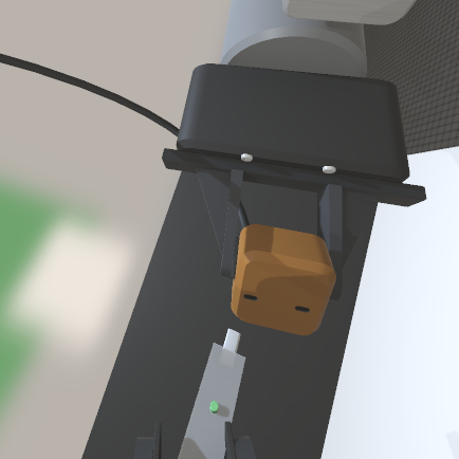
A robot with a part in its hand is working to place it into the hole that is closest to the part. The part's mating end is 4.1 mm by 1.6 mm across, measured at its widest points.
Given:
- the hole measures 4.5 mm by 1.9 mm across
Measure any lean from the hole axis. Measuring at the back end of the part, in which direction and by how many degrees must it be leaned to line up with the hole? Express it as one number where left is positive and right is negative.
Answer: -12.2°
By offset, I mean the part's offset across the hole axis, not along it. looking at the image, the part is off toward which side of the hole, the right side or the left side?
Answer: the left side
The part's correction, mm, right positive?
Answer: 5 mm
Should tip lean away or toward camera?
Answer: away
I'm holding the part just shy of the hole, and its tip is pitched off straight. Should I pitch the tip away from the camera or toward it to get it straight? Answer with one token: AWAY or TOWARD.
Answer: AWAY
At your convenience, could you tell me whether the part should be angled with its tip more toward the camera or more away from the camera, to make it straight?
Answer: Away
